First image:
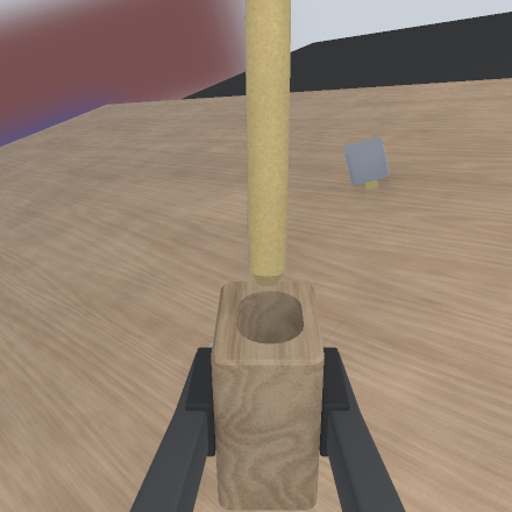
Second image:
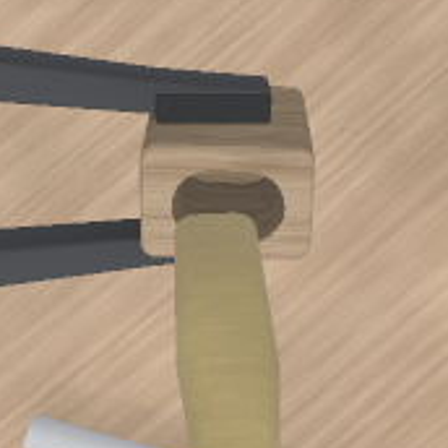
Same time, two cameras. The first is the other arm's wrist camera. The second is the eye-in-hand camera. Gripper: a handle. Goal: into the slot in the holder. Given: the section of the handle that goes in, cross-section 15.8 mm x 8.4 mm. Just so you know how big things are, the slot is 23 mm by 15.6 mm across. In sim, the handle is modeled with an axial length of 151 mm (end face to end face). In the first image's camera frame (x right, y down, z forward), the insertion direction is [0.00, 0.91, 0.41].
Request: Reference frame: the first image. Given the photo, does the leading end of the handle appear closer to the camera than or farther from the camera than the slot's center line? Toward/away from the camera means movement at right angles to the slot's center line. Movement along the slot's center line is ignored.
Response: closer

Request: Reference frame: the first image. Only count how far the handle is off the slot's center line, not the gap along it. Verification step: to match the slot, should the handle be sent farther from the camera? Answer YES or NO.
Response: YES

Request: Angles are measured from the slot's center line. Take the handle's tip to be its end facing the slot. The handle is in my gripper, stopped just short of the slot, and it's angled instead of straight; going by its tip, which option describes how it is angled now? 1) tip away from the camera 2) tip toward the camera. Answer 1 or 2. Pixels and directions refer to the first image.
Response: 2
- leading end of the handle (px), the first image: (266, 277)
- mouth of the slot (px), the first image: (270, 315)
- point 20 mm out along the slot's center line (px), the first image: (270, 239)
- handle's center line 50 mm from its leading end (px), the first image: (267, 44)
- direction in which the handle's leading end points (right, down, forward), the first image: [0.00, 0.93, 0.36]
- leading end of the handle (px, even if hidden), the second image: (214, 225)
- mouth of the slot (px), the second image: (228, 207)
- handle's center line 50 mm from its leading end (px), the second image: (226, 348)
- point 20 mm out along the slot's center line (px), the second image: (227, 246)
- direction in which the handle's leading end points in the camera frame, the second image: [-0.04, -0.37, 0.93]
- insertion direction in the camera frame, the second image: [0.01, -0.36, 0.93]
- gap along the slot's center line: 12 mm
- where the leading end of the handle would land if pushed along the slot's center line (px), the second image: (215, 203)
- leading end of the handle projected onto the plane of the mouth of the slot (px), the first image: (266, 321)

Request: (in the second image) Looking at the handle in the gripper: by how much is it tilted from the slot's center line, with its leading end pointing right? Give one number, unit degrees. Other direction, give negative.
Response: -3

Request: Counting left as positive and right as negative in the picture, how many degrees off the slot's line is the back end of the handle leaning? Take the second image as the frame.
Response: -3°
